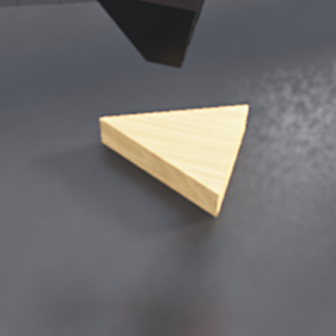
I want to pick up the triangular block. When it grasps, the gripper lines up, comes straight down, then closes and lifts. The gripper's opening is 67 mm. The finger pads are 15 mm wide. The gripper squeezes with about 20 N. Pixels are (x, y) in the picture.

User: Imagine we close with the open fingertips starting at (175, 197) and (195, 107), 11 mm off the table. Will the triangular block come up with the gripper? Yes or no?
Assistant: Yes
